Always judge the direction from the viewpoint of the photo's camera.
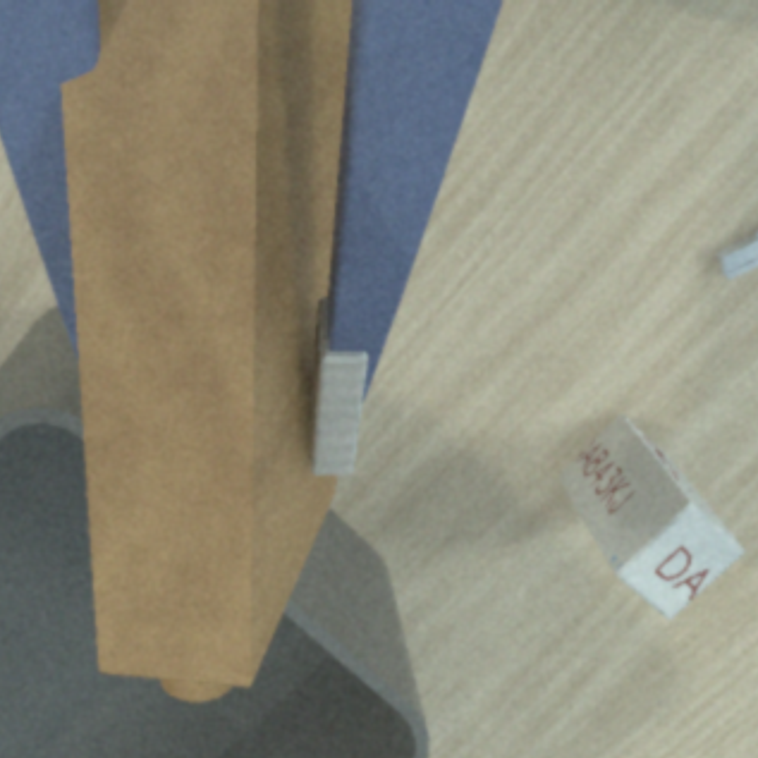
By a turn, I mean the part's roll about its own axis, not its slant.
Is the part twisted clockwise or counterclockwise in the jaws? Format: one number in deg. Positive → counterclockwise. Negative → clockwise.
-12.5
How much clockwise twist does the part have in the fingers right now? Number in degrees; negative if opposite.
12.5
